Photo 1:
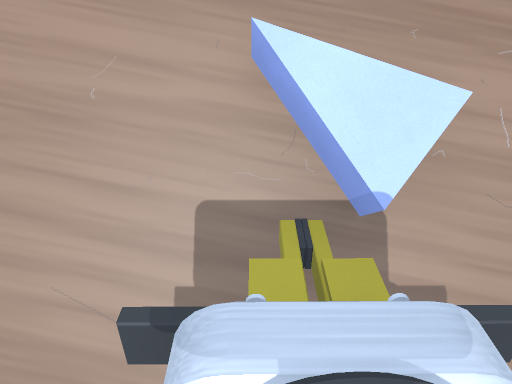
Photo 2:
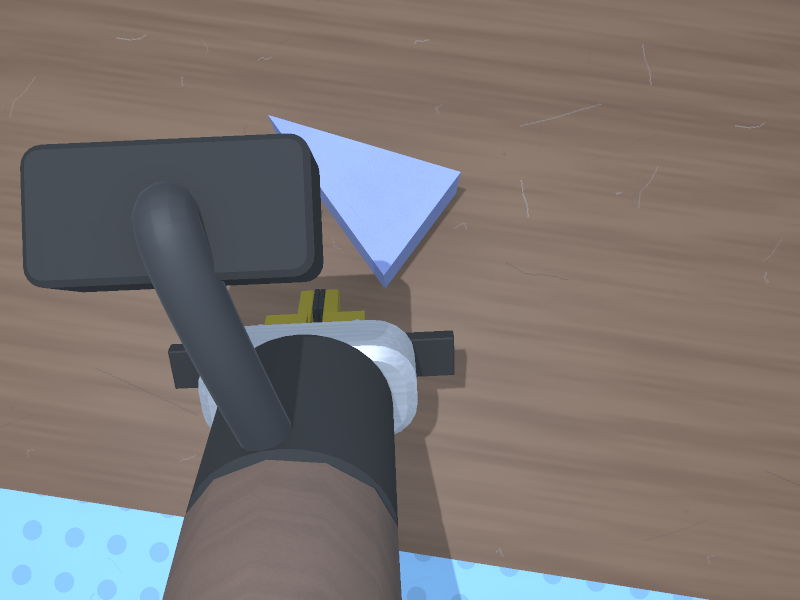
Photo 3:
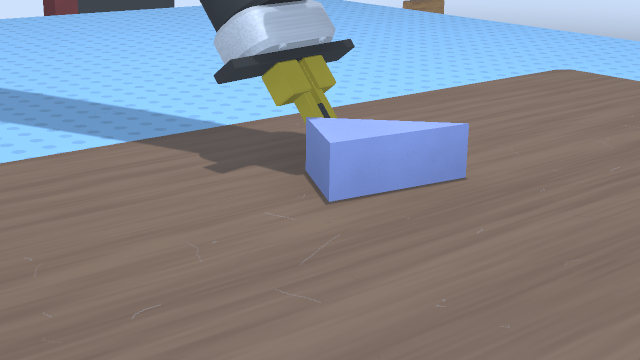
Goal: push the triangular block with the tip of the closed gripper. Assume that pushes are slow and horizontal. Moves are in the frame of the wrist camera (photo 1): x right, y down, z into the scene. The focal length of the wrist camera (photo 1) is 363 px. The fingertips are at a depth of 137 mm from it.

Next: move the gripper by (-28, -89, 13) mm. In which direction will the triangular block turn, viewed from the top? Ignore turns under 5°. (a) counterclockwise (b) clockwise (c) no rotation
c
